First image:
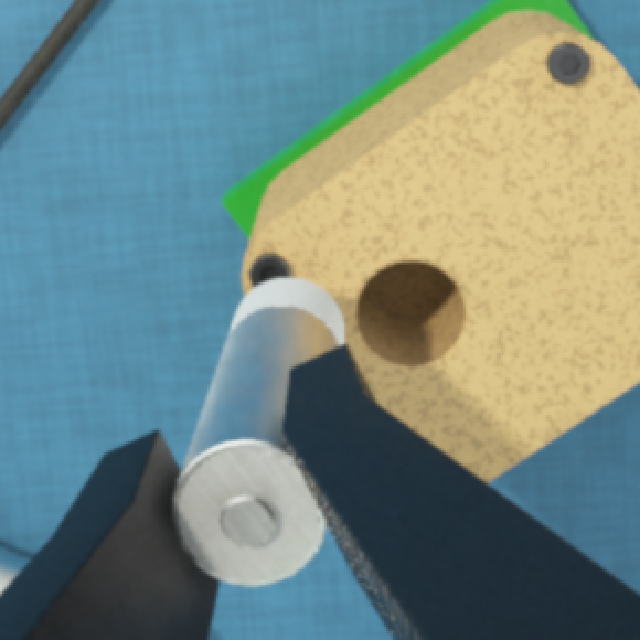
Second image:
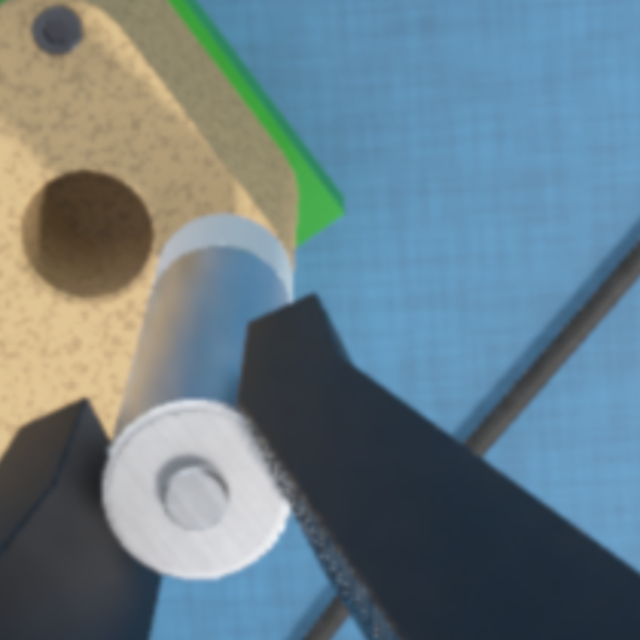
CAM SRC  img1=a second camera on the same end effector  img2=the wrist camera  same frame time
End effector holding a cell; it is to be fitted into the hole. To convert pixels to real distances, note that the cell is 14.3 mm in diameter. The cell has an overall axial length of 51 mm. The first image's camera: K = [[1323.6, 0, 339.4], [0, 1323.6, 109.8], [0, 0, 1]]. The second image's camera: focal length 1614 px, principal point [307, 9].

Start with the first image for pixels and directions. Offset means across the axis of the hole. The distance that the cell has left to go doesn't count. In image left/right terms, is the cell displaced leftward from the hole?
Yes
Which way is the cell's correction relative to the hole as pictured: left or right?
Right
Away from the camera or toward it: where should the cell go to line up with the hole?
Away from it
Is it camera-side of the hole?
Yes.
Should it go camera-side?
No.
